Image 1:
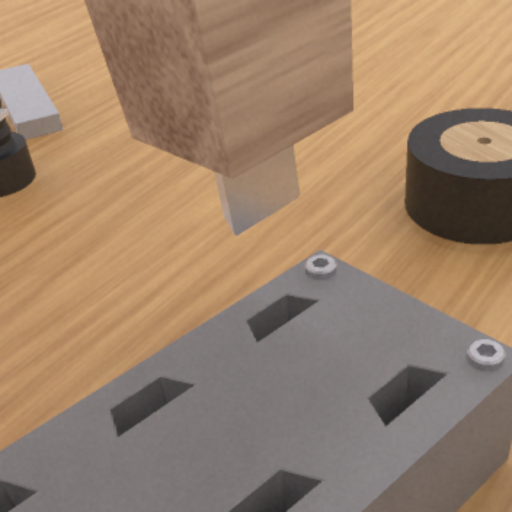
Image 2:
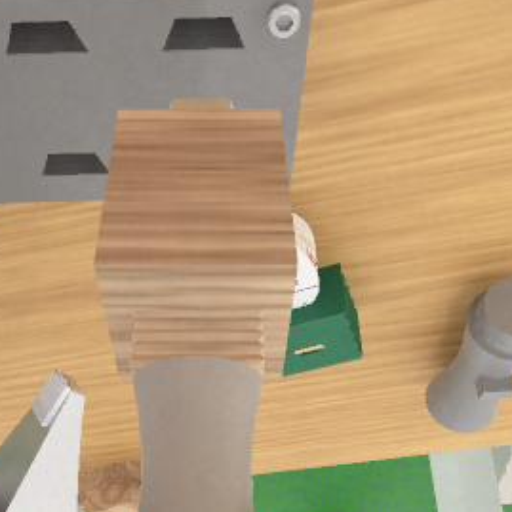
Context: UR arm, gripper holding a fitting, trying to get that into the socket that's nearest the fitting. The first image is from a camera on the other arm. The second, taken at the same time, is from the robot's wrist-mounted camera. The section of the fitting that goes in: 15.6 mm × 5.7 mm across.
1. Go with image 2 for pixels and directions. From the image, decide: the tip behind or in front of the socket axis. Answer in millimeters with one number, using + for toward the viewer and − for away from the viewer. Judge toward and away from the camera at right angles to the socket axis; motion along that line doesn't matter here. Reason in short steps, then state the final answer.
Image 2: tip at (201, 112), socket at (203, 34)
Image 1: tip at (257, 211), socket at (277, 313)
Let g be the gap along the axis, d the offset away from image 2's camera, and s the offset to the right in image 2
s ≈ -0.9 mm
In image 2 it looks 11.9 mm out along the axis: 0.58 g + 0.81 d = 11.9
In image 1 it looks 18.0 mm out along the axis: 0.77 g - 0.48 d + 0.42 s = 18.0
Solving: g = 22.8 mm, d = -1.7 mm
Answer: 1.7
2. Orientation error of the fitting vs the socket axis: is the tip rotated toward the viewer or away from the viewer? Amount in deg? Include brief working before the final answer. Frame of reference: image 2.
Tip at (201, 112)
50 mm back along its center line: (198, 330)
If it were straight, that would be at (210, 342)
The difference has a component of 11.2 px toward the viewer
At about 3.66 px/mm, that's 11.2 / 3.66 = 3.1 mm
Its tail end leans asin(3.1 / 50) = 4° that way, so its tip points away from the viewer
Answer: 4° away
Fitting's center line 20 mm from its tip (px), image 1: (237, 101)
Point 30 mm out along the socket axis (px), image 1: (264, 175)
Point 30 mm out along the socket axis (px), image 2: (208, 148)
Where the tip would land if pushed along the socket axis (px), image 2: (198, 27)
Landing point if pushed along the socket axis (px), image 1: (268, 312)
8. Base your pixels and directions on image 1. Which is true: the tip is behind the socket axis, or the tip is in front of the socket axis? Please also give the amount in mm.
0.6 mm behind
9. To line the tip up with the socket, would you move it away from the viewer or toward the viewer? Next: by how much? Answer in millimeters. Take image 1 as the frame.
0.6 mm toward
